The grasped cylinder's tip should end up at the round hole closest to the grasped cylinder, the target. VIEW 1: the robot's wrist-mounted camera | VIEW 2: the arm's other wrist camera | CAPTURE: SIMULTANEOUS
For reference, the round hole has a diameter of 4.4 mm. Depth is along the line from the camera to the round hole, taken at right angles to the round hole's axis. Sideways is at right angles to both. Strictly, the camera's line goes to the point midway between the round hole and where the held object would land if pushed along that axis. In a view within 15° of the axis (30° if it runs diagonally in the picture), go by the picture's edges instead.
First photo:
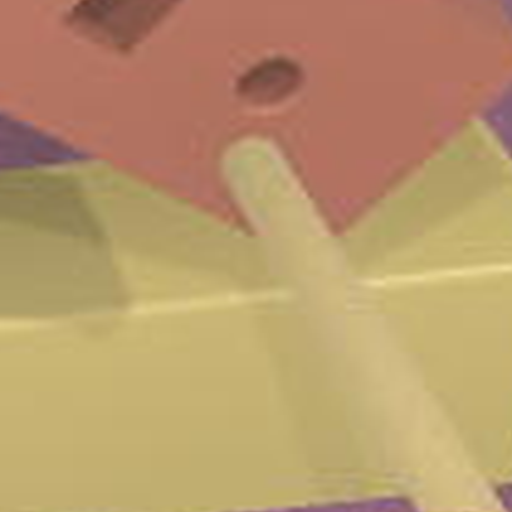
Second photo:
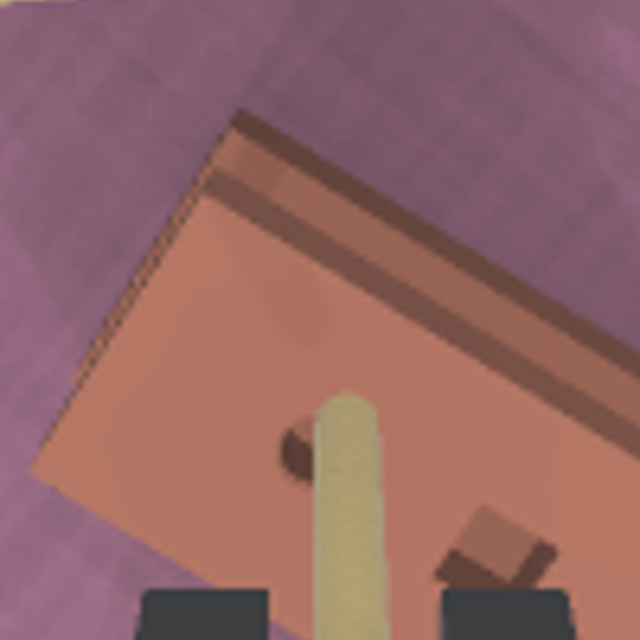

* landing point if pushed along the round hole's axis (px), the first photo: (226, 124)
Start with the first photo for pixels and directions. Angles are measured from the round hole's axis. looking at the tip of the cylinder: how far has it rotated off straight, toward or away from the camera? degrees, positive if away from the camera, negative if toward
+5.2°
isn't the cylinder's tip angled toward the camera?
no
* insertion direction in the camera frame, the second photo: [0.06, -0.21, 0.98]
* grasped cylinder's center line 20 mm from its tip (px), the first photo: (364, 351)
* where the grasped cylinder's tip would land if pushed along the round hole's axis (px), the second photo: (349, 405)
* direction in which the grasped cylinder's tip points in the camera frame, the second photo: [0.00, -0.28, 0.96]
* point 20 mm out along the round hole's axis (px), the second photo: (292, 558)
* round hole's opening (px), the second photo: (313, 452)
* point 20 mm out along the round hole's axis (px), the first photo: (400, 282)
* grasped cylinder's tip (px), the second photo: (346, 424)
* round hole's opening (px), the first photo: (270, 87)
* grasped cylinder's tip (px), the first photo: (249, 161)
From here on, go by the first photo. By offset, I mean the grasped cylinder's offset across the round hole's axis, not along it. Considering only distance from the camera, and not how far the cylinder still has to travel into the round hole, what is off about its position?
It is too far from the camera
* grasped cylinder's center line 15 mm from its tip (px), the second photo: (349, 517)
